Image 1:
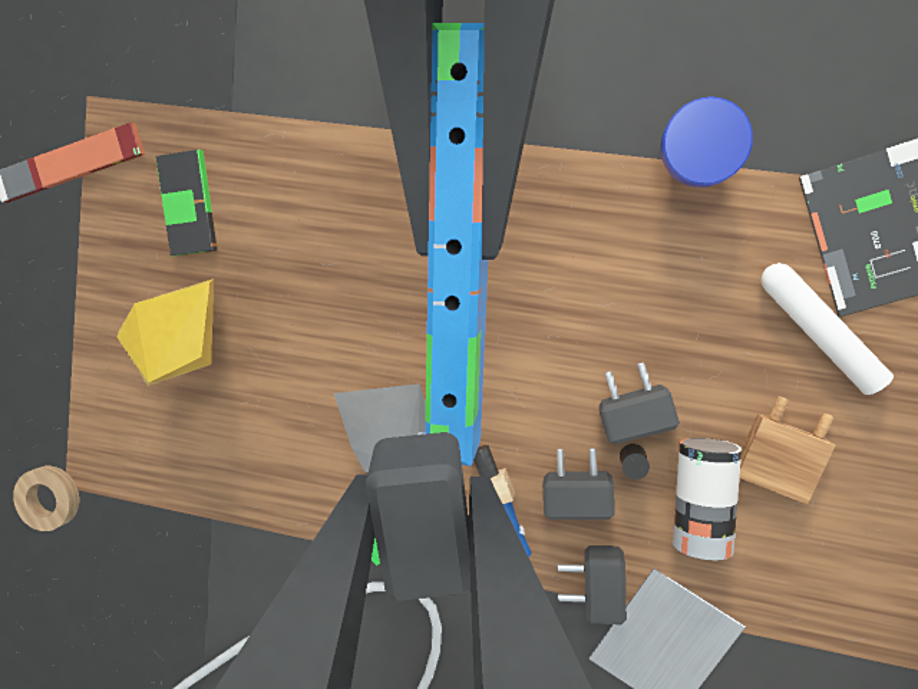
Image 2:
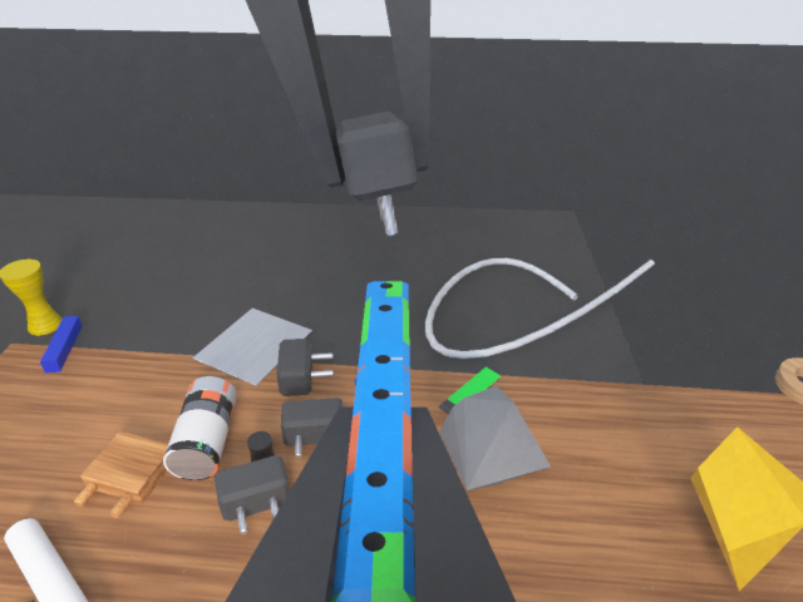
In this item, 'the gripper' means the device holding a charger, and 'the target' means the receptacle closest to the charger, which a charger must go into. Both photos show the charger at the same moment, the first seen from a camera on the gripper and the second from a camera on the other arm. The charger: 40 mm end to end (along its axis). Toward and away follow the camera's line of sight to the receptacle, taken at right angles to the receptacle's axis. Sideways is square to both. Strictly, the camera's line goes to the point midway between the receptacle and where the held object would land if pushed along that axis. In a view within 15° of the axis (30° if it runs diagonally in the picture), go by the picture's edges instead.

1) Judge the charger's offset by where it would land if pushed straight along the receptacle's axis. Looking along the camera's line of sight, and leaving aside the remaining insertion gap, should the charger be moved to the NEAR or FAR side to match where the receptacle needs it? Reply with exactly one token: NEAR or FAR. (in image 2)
NEAR
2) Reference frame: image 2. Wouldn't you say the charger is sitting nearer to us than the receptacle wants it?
No
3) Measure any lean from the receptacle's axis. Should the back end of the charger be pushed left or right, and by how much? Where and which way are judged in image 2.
Right, 10.3°
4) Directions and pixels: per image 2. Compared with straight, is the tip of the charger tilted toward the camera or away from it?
The tip is tilted 4.7° toward the camera.
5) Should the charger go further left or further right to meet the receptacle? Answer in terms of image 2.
left
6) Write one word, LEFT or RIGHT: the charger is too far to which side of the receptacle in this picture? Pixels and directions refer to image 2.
RIGHT
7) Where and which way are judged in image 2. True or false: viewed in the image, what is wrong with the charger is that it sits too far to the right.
True
